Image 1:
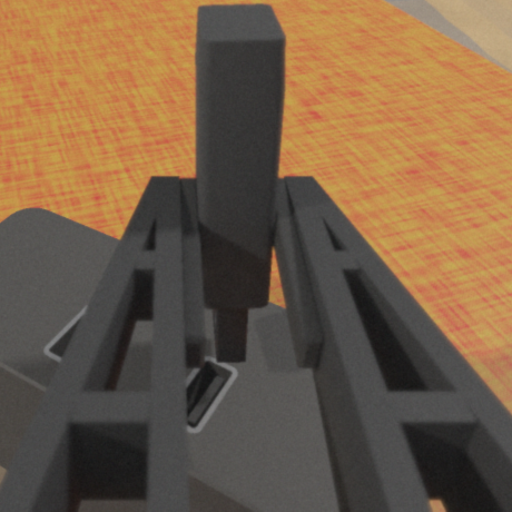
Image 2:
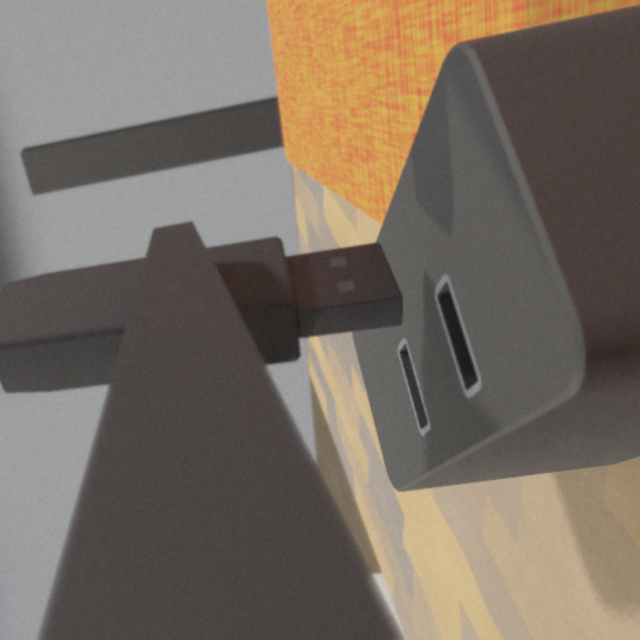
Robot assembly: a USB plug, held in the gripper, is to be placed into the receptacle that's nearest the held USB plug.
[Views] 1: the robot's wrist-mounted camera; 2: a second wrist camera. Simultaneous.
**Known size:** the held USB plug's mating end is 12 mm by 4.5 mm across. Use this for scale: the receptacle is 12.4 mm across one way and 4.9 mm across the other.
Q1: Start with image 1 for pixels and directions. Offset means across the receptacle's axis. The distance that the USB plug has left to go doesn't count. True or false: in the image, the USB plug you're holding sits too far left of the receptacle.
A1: False

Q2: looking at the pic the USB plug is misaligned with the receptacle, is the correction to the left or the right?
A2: to the left

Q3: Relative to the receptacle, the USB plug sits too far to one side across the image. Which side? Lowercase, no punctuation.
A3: right

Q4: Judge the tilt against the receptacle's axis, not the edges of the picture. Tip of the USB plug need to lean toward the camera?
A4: No

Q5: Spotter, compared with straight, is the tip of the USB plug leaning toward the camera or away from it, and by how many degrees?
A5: Toward the camera, 4.1°

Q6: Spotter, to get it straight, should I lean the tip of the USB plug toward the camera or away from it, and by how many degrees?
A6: Away from the camera, 4.1°

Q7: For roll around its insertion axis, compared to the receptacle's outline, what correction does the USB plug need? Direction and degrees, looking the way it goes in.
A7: Clockwise 31.8°

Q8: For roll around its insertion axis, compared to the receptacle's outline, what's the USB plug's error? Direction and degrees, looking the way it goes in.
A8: Counterclockwise 31.8°

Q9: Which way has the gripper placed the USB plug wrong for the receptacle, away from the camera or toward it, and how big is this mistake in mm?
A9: Away from the camera, 7.1 mm.

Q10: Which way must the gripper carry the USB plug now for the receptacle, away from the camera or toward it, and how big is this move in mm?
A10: Toward the camera, 7.1 mm.

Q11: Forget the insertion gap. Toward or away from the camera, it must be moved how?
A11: Toward the camera

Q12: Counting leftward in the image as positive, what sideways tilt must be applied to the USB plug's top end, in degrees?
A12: -1.9°

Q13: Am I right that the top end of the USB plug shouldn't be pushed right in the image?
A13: No

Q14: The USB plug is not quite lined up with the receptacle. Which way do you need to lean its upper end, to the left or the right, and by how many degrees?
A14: To the right, 1.9°
